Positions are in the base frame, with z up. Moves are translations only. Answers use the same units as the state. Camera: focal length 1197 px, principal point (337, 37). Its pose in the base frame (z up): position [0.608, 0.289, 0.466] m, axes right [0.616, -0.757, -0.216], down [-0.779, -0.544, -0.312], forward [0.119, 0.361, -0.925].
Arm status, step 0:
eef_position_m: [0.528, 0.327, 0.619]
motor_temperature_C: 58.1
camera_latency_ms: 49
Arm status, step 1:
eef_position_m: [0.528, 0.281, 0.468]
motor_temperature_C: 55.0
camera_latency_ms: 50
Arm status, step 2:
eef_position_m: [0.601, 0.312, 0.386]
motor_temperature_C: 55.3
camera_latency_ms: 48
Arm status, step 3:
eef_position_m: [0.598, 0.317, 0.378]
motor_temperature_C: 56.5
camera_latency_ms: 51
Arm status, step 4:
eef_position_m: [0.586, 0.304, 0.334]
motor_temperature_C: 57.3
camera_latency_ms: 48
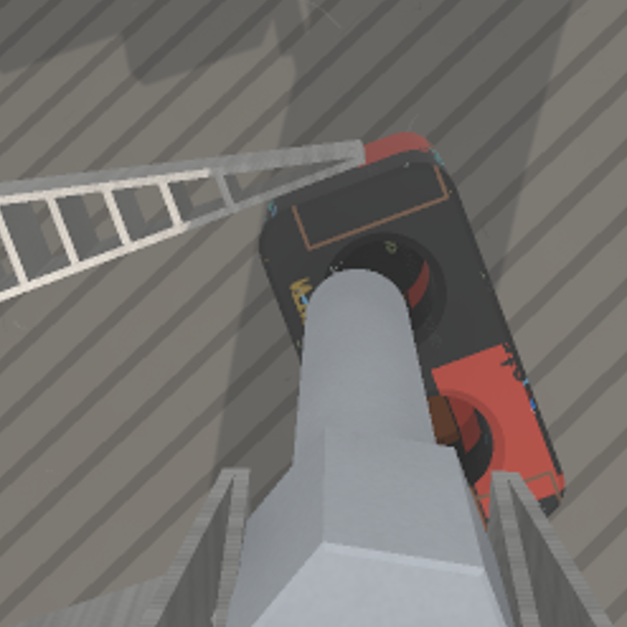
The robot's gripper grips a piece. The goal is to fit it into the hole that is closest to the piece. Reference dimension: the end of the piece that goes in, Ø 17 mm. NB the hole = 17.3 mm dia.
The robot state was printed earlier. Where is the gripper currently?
[0.586, 0.304, 0.334]

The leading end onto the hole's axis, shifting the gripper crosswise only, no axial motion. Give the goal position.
[0.592, 0.302, 0.334]

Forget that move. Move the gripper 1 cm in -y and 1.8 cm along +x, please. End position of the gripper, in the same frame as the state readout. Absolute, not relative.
[0.604, 0.294, 0.334]
